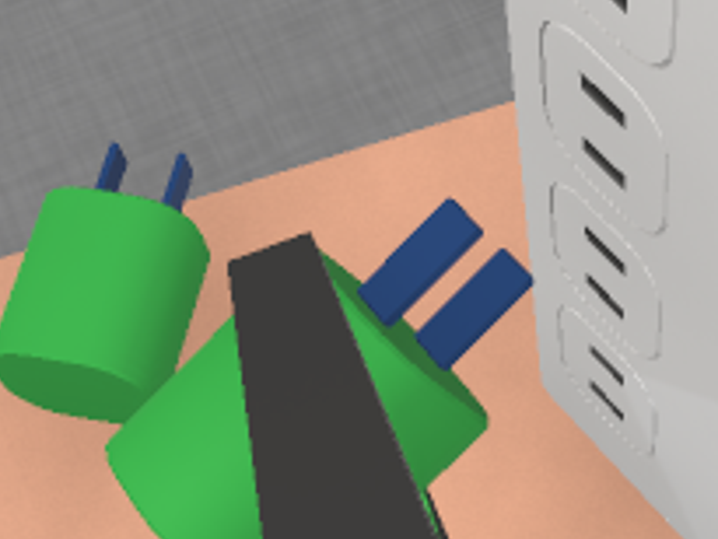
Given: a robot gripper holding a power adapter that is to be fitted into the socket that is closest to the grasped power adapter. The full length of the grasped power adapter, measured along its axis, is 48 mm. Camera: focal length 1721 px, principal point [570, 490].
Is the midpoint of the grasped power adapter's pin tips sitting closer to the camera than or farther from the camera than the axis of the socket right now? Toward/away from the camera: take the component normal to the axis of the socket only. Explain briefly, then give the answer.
Tip at [494, 239], socket at [603, 132]
Gap along the axis ≈ 19.1 mm
Pushed straight in, it lands at [621, 147]
Its miss has a component of 6.6 px closer to the camera
Scale that way ≈ 3.08 px/mm
Offset = 6.6 / 3.08 = 2.1 mm
Answer: Closer
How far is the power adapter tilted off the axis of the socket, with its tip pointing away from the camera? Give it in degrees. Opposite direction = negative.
-18
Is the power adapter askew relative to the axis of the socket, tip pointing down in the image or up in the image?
Up
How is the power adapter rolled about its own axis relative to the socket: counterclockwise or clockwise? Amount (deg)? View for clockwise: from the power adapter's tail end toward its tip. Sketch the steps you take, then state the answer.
Across its tip, its midline runs from [480, 224] to [509, 255]
Matched to the socket, that would run from [477, 221] to [512, 257]
So it's rolled about 14° counterclockwise
Answer: Counterclockwise, 14°
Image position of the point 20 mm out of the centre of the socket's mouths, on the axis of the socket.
[471, 228]
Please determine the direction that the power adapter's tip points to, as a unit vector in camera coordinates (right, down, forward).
[0.71, -0.69, -0.10]
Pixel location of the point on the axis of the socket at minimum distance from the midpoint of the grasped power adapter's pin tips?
[477, 224]
